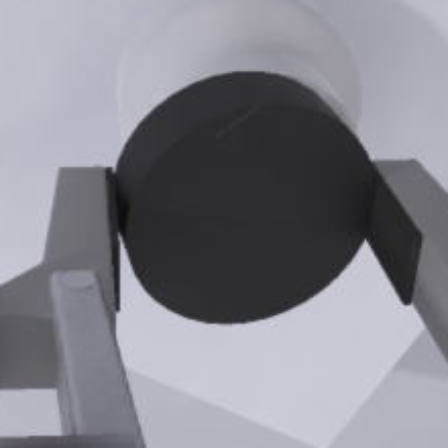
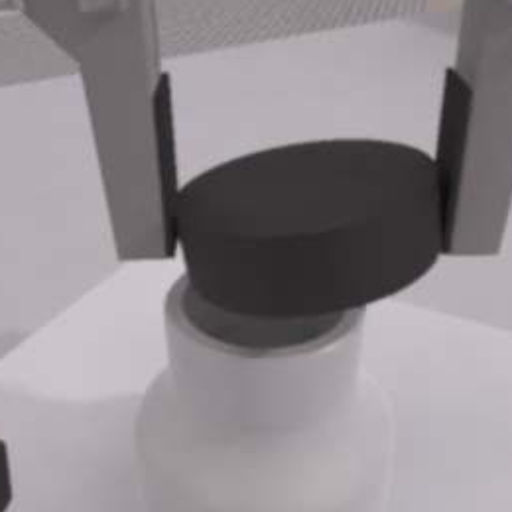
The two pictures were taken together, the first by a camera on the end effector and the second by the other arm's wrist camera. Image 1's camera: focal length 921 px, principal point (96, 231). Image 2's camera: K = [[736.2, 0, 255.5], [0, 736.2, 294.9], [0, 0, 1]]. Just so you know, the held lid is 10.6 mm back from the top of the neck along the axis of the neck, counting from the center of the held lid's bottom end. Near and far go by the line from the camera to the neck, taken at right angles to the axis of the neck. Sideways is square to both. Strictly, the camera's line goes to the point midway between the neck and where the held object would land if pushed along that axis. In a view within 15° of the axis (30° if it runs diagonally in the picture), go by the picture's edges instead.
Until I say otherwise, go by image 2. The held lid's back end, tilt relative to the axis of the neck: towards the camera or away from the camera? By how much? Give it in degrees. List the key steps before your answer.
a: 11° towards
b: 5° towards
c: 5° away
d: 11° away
If it were straight, the held lid would be seen about 60° from end-on
It's seen about 65° from end-on
Its back end leans 65 - 60 = 5° away from the camera, so its leading end points towards the camera
Answer: c

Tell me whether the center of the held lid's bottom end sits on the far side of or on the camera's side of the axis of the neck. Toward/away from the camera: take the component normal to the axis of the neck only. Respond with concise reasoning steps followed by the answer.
Image 2: leading end at (312, 254), neck at (264, 298)
Image 1: leading end at (229, 183), neck at (264, 168)
Let g be the gap along the axis, d the offset away from image 2's camera, and s the offset to the right in image 2
s ≈ 8.4 mm
In image 2 it looks 7.8 mm out along the axis: 0.83 g + 0.56 d - 0.02 s = 7.8
In image 1 it looks -0.1 mm out along the axis: 0.44 g + 0.8 d - 0.41 s = -0.1
Solving: g = 10.8 mm, d = -1.7 mm
Answer: camera's side

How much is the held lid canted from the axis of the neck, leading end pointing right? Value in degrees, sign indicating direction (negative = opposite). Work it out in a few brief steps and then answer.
Leading end at (312, 254)
10 mm back along its center line: (304, 201)
If it were straight, that would be at (314, 202)
The difference has a component of 9.6 px left
At about 5.93 px/mm, that's 9.6 / 5.93 = 1.6 mm
Its back end leans asin(1.6 / 10) = 9° that way, so its leading end points right
Answer: 9
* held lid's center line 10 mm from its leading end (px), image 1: (246, 211)
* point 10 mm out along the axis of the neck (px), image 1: (273, 190)
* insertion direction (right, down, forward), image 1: [-0.01, -0.46, 0.89]
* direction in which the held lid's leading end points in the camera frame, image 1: [-0.17, -0.54, 0.82]
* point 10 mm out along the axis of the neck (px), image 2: (264, 251)
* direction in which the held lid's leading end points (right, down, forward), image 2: [0.16, 0.87, 0.46]
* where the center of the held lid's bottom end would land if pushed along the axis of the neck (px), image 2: (309, 304)
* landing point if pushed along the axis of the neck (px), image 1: (222, 160)
